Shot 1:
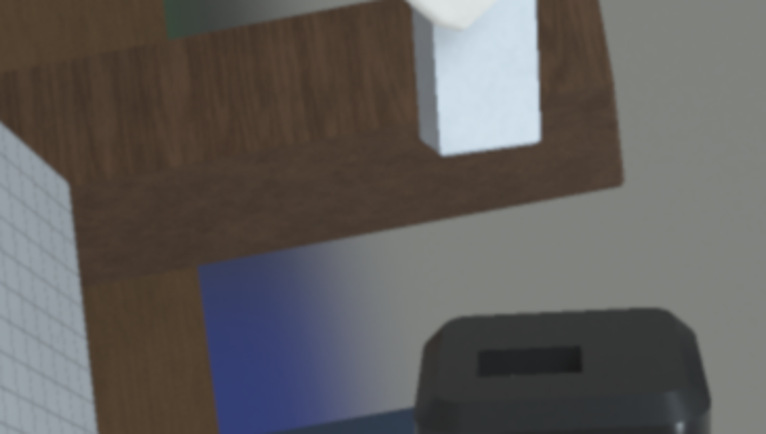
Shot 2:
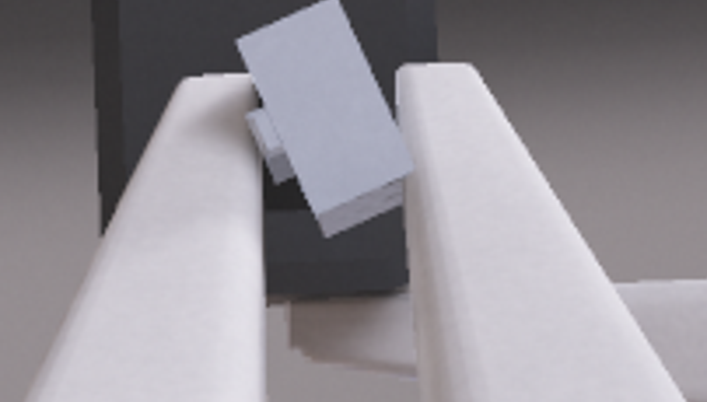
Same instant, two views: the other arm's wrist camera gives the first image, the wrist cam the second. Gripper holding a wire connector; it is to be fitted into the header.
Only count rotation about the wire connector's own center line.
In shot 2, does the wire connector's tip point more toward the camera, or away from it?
away
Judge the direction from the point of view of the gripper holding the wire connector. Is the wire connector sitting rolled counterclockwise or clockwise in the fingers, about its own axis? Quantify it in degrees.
21.4° counterclockwise
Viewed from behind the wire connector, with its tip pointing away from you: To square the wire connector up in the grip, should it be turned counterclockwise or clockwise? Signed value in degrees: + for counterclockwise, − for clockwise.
-21.4
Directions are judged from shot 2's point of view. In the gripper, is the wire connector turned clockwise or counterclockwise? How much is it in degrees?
21.4° counterclockwise
